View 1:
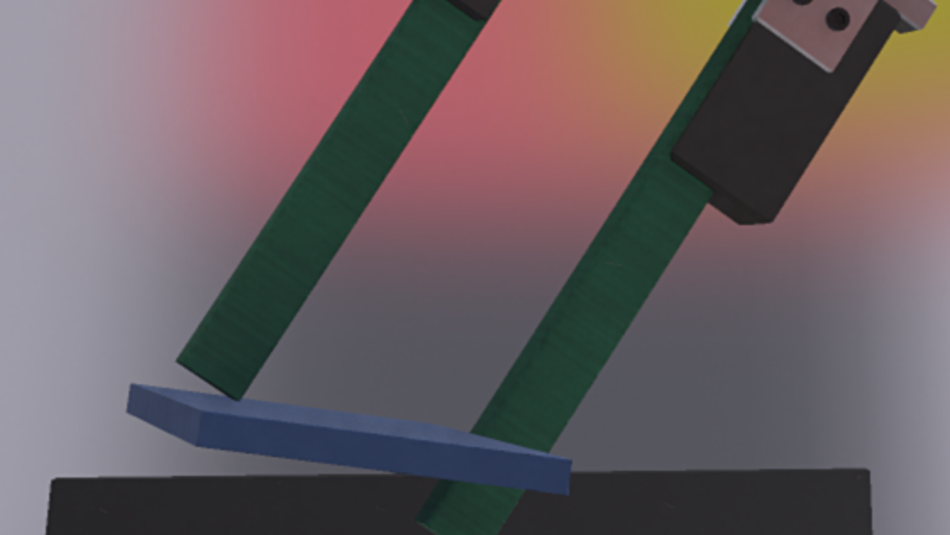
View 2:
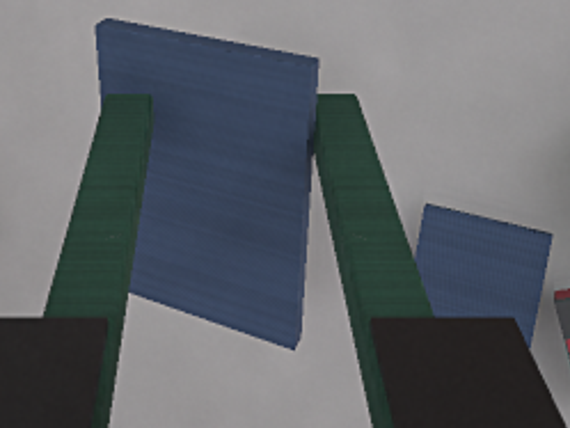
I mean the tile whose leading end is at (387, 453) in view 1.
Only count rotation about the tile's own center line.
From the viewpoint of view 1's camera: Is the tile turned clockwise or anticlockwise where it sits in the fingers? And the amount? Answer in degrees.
26° anticlockwise

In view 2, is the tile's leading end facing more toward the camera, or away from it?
Away

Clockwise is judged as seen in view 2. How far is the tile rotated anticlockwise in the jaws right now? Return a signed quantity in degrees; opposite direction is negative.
-26

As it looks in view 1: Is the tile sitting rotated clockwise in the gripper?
No

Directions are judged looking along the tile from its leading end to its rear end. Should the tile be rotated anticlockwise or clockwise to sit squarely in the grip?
Clockwise
